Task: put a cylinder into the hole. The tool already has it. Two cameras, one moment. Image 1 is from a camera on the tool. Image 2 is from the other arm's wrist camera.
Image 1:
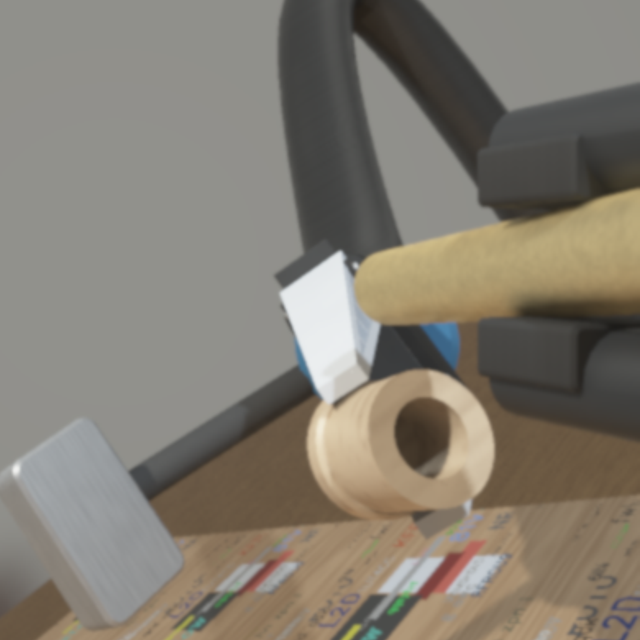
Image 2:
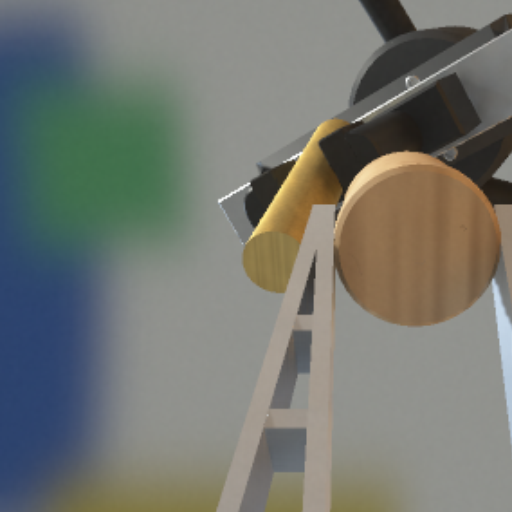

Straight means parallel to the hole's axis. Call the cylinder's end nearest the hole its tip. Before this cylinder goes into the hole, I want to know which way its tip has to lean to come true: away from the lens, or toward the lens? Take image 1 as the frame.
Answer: Toward the lens
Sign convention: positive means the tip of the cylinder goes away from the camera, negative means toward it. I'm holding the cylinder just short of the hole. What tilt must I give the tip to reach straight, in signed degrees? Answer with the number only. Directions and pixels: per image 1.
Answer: -7.7
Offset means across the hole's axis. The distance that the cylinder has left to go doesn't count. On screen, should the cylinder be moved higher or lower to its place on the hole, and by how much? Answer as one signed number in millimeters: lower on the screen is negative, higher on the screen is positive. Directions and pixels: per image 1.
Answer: -28 mm
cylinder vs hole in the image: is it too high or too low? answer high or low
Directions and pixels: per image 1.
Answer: high
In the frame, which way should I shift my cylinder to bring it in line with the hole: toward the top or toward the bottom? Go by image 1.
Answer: bottom
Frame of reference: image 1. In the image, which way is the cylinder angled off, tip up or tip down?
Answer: Tip up
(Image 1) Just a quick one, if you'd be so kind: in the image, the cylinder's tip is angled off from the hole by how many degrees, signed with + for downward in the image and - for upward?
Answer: -11.2°
